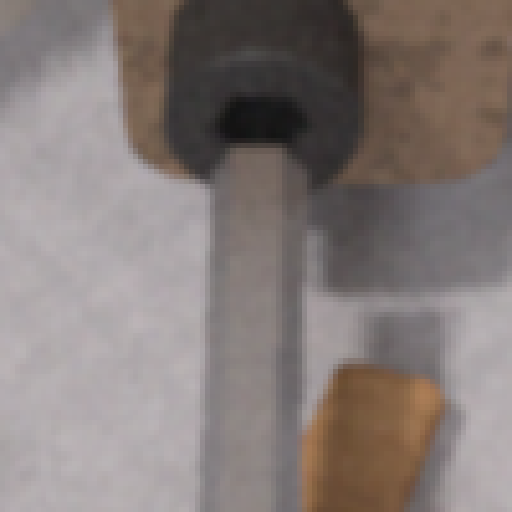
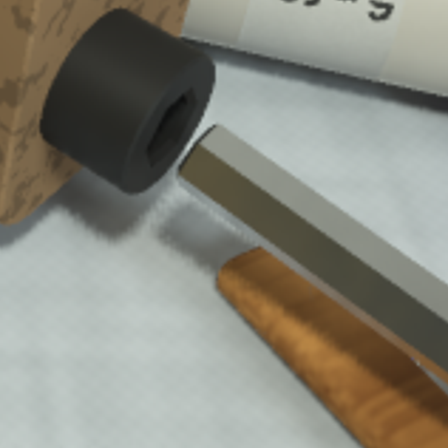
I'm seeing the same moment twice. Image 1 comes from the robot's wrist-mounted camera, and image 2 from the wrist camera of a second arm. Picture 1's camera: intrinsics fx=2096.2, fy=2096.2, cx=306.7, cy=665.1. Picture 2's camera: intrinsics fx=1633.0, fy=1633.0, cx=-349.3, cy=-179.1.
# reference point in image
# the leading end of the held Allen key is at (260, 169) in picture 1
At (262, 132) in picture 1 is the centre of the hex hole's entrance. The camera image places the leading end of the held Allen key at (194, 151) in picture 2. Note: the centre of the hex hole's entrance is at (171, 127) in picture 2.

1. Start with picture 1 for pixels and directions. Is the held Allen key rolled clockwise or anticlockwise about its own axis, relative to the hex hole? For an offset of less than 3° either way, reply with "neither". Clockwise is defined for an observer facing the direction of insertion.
neither
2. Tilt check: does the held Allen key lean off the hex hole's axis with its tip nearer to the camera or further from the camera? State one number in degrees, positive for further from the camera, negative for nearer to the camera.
-7
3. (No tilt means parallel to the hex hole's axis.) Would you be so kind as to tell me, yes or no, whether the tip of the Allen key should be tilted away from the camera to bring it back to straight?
Yes
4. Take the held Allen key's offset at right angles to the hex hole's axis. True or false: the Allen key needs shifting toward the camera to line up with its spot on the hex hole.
True
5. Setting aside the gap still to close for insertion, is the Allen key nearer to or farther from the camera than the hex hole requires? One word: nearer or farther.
farther
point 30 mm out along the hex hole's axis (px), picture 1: (251, 378)
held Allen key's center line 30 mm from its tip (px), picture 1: (251, 443)
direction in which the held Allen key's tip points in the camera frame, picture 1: [0.02, -0.91, 0.41]
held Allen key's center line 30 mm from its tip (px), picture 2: (430, 321)
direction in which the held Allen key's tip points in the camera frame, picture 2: [-0.68, -0.51, 0.52]
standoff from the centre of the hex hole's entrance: 0.003 m
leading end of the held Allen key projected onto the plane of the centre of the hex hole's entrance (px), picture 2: (169, 136)
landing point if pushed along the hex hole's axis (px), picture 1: (261, 143)
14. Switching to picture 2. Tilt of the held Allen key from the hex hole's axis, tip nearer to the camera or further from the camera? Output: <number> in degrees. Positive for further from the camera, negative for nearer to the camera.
-5
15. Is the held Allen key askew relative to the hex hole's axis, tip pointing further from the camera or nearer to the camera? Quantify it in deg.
nearer, 5°
